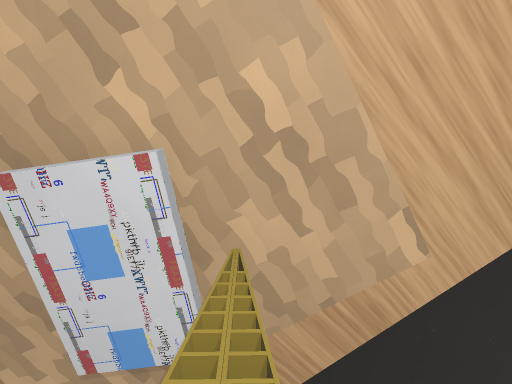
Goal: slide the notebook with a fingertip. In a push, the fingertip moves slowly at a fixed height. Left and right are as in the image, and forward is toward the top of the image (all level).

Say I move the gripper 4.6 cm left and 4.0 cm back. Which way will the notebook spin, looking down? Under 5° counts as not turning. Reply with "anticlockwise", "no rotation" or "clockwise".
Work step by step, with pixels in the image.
The push goes from (236, 258) to (171, 309).
In the image, it goes mostly left.
The center of mass is at (116, 273).
The push's line passes below the center of mass.
Pushing left, below the center of mass, turns it clockwise.
Answer: clockwise
